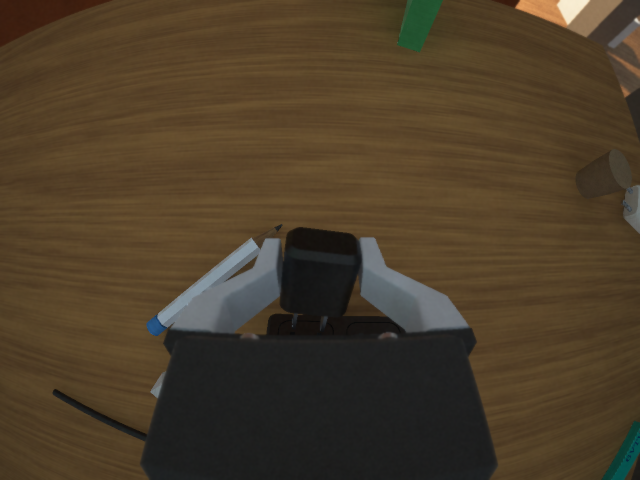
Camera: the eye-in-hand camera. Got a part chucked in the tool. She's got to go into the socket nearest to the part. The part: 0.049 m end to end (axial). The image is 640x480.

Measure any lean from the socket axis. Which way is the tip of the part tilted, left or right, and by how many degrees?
Left, 6 degrees
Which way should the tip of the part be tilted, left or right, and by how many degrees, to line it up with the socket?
Right, 6 degrees
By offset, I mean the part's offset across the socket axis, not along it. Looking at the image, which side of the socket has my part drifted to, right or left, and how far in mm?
Right, 0.9 mm
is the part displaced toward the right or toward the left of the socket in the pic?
toward the right
